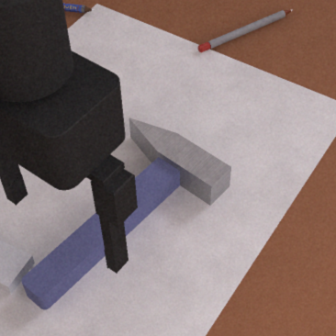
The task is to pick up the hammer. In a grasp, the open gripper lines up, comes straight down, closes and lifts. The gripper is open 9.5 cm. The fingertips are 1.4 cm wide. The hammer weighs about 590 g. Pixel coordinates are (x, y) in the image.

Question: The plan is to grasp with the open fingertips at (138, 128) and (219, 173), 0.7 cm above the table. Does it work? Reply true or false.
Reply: false
